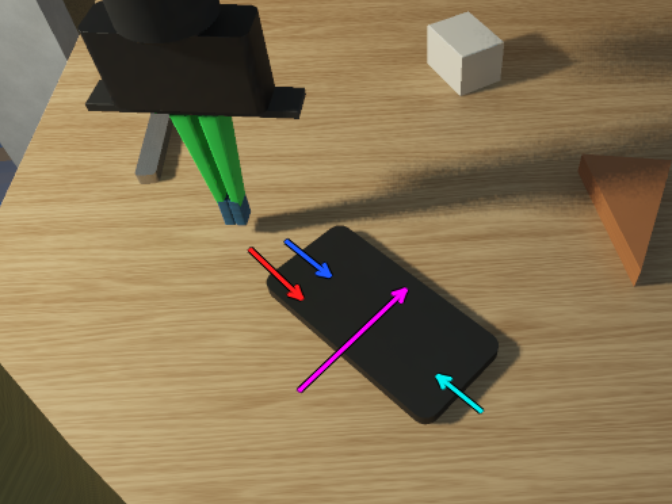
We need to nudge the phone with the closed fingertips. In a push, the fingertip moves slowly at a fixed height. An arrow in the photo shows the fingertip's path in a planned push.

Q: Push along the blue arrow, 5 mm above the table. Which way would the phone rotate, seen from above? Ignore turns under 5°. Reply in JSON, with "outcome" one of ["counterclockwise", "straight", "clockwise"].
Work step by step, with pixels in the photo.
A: The push goes from (286, 241) to (329, 275).
In the photo, it goes mostly right.
The center of mass is at (378, 315).
The push's line passes through the center of mass.
Pushing right, through the center of mass, slides it with almost no turn.
Answer: {"outcome": "straight"}
